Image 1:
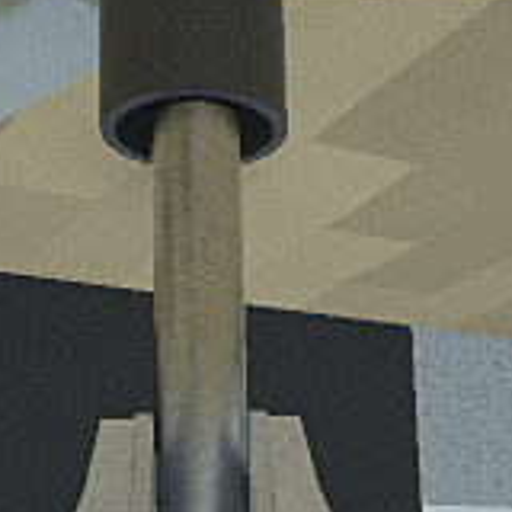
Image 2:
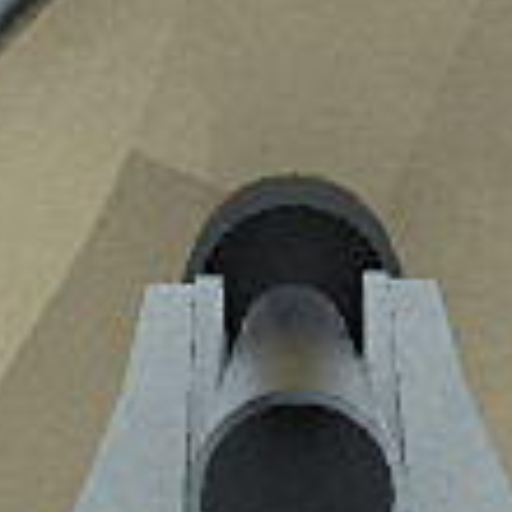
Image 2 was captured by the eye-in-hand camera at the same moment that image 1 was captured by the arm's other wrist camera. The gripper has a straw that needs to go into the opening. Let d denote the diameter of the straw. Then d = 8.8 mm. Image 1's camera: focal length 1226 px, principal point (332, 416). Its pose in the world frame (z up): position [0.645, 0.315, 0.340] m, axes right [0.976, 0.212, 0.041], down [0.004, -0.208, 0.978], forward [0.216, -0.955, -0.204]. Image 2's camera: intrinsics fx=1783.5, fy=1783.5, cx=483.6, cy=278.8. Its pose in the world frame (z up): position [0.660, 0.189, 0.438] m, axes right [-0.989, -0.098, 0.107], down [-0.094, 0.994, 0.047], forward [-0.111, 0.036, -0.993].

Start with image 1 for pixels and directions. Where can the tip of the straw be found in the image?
(196, 120)

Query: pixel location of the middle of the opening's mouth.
(194, 132)

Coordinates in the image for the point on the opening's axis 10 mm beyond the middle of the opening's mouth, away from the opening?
(196, 224)

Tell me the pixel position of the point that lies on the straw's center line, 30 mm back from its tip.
(201, 413)

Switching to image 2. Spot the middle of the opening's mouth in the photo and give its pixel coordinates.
(294, 300)

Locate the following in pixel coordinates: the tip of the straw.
(293, 336)

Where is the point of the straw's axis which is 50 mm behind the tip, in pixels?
(295, 404)

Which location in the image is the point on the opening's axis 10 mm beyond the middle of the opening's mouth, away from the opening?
(294, 307)

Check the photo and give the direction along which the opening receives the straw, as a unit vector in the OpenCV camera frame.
[-0.11, -0.05, 0.99]

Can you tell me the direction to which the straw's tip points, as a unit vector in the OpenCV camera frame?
[-0.11, -0.05, 0.99]

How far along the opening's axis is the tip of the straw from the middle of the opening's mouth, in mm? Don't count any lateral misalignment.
0.2 mm

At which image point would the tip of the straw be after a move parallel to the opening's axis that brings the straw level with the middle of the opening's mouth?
(293, 336)

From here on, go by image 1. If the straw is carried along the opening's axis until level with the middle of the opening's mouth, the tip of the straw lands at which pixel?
(196, 119)

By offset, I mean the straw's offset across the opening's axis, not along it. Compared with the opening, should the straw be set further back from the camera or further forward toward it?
Further back

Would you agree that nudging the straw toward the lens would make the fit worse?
Yes

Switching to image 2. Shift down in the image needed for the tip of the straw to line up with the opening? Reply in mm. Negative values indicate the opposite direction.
-3.1

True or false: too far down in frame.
True
